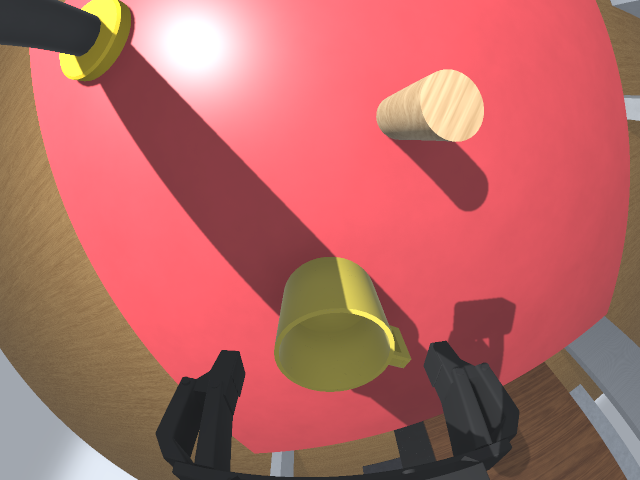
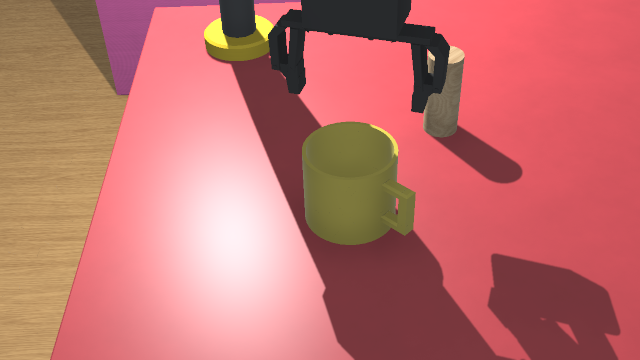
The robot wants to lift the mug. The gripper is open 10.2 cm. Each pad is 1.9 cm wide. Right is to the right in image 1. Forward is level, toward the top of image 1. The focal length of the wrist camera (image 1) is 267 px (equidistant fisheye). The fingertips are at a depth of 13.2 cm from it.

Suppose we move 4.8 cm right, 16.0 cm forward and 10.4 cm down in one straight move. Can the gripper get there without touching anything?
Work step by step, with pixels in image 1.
Path of the gripper's tip: (336, 363) to (392, 80)
Height above the table: 11.2 cm to 0.7 cm
After 16.7 cm, the body of the gripper hits the cylinder at (482, 120).
Answer: No

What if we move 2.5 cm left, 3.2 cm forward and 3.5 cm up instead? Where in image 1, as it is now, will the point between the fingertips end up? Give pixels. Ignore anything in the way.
(277, 374)

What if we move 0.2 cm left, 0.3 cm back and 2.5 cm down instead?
(330, 336)
